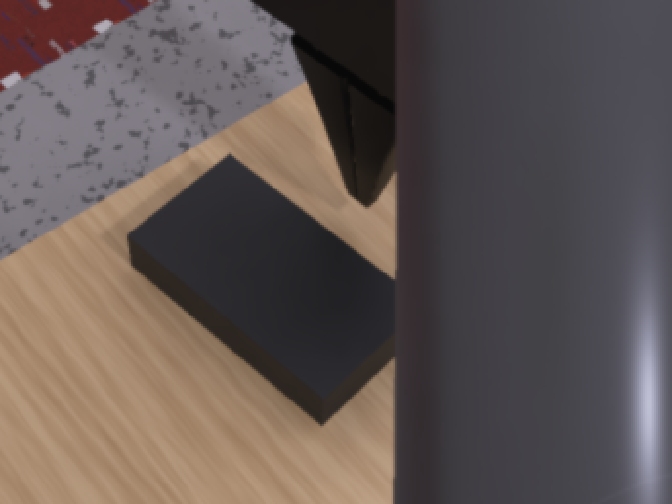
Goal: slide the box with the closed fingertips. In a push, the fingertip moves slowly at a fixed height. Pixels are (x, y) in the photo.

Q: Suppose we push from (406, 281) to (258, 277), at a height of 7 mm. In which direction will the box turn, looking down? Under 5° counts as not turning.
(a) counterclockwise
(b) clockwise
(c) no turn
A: c
